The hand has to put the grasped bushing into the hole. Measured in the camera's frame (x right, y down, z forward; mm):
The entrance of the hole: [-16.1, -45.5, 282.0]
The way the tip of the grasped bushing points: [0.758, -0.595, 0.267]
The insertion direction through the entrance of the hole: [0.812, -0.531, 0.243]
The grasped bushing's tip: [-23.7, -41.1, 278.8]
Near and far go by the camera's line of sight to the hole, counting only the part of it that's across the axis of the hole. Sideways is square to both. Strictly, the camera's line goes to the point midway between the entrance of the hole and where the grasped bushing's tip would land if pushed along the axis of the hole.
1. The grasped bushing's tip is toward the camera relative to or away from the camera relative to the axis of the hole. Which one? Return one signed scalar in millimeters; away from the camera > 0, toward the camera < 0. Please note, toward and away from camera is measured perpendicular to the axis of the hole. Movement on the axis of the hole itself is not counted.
-1
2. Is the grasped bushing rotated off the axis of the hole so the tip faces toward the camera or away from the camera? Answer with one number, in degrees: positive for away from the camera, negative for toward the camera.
2
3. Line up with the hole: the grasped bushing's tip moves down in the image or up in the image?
down
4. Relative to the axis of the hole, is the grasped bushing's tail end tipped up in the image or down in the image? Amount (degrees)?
down, 4°
